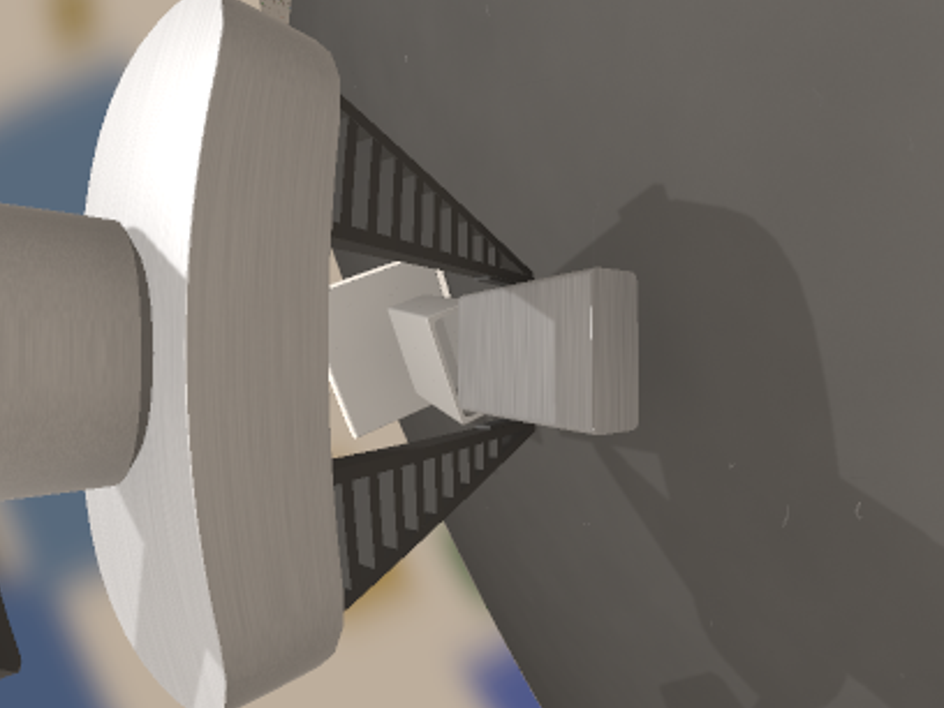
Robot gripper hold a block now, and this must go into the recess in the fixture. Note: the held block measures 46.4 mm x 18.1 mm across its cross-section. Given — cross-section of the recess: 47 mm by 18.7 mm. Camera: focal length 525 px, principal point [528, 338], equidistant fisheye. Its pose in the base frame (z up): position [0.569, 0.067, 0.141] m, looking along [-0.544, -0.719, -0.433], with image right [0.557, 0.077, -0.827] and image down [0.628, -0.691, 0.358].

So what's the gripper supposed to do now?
Tilt the block's back end 8.9° toward the bottom of the picture, pivoting on its tip. Roll it 21.7° counterclockwise, as seen from its back end. Shift the block 5.8 mm toward the bottom of the picture and 5.4 mm to the far side. Then guide it straight in.
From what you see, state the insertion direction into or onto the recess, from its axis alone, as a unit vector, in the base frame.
[-0.82, -0.58, 0.00]
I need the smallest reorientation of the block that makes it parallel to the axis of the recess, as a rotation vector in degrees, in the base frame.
[4, -5, -6]
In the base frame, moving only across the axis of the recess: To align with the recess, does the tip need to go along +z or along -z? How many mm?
-z, 0.4 mm
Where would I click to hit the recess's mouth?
[467, 363]
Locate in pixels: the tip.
[477, 352]
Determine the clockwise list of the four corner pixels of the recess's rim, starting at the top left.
[432, 321], [471, 306], [500, 402], [465, 418]
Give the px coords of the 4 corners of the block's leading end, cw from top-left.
[457, 295], [496, 297], [497, 407], [458, 410]
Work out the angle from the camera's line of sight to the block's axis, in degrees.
28.2°
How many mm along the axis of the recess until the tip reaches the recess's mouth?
16.8 mm
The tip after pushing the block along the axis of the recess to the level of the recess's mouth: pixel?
[461, 347]
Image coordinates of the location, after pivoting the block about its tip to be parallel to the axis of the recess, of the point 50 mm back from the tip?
[541, 373]
